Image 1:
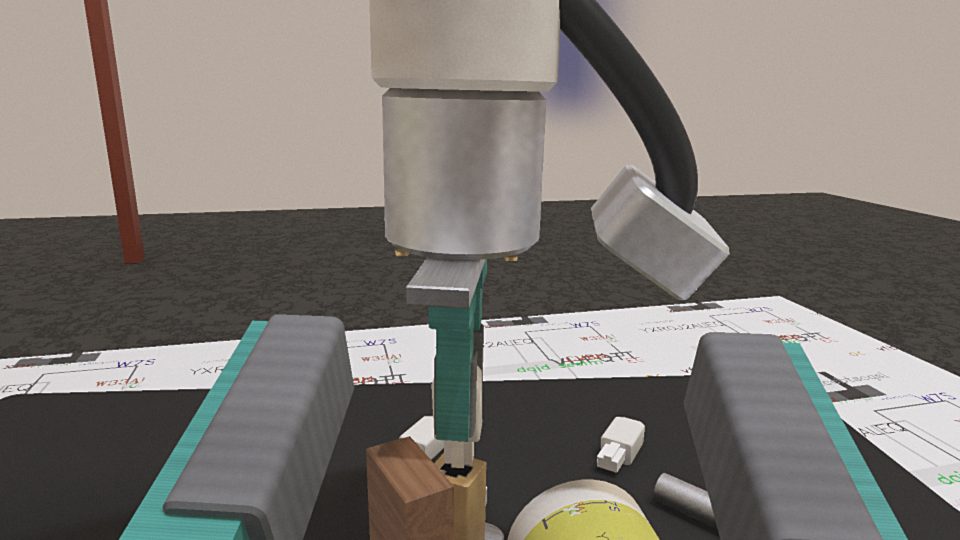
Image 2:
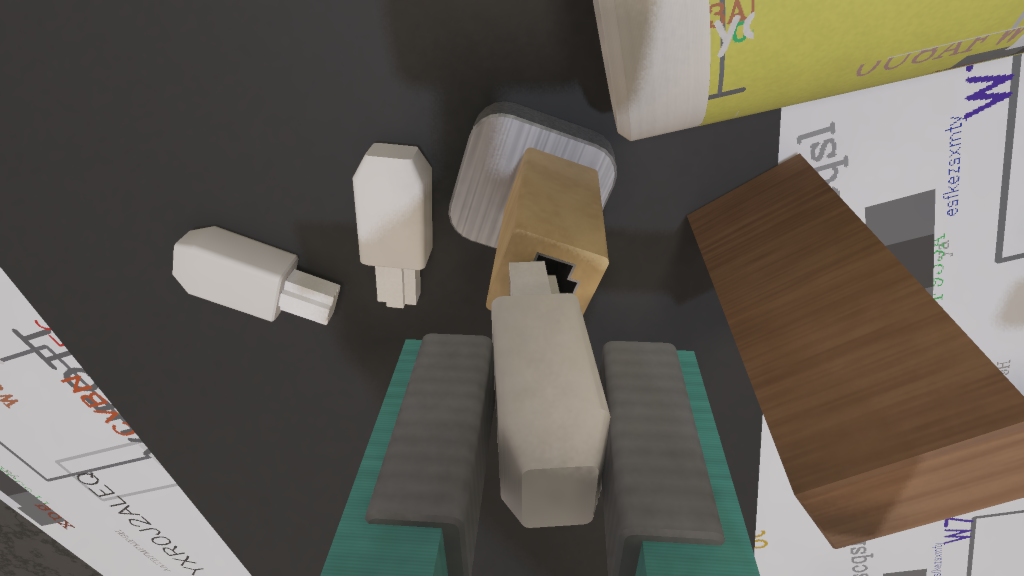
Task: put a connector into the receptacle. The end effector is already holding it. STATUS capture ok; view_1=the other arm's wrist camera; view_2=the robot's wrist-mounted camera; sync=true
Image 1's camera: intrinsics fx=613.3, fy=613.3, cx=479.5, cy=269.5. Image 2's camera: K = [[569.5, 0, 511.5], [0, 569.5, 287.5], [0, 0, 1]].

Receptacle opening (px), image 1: [456, 468]
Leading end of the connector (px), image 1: [459, 459]
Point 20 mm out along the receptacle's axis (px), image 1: [456, 425]
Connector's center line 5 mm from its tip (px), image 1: [459, 449]
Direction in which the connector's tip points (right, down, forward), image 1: [0.01, 0.91, 0.41]
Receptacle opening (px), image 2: [545, 284]
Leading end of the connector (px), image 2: [526, 286]
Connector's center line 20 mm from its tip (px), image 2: [537, 356]
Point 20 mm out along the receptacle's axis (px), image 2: [541, 351]
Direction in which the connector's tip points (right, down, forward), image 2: [-0.07, -0.57, 0.82]
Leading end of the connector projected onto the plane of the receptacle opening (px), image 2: [527, 280]
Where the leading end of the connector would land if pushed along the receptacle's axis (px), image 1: [459, 463]
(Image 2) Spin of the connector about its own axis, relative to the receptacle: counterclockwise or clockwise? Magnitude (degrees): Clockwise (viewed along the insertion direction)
19° counterclockwise
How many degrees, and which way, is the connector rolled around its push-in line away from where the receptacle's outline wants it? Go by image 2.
19° counterclockwise.
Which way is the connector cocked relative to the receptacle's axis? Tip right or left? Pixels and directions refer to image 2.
Left
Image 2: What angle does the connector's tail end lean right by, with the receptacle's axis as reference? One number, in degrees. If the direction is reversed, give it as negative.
+8
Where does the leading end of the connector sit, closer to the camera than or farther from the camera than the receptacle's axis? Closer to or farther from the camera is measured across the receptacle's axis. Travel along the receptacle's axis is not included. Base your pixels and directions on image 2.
Closer
